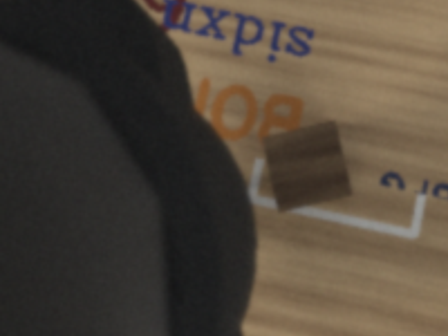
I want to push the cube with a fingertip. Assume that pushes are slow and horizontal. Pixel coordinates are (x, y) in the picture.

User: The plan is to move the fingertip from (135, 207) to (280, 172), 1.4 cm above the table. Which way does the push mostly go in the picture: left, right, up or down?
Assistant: right

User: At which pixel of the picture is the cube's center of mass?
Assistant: (306, 166)

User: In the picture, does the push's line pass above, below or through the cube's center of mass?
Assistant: Through it

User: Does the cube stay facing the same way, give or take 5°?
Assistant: Yes
